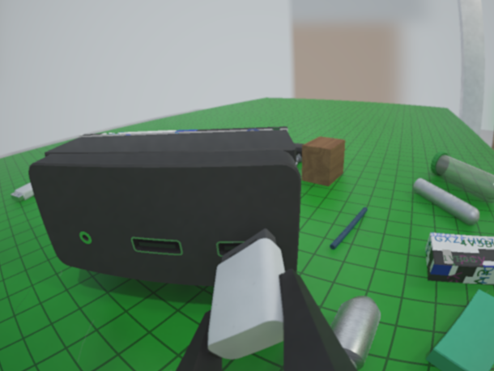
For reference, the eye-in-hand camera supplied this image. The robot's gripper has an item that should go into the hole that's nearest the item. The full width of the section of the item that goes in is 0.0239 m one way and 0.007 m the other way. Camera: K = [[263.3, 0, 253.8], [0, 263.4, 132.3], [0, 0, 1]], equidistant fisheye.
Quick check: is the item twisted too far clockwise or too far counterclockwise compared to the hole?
counterclockwise

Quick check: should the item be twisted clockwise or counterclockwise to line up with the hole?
clockwise

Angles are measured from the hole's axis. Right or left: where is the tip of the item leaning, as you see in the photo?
left

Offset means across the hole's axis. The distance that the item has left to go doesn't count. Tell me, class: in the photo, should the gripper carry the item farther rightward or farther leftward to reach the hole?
It should carry it farther leftward.

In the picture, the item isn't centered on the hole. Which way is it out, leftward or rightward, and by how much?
Rightward, 1 mm

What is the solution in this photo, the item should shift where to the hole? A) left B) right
A

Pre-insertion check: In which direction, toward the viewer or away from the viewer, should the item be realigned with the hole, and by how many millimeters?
Away from the viewer, 7 mm

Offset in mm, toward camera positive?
7 mm
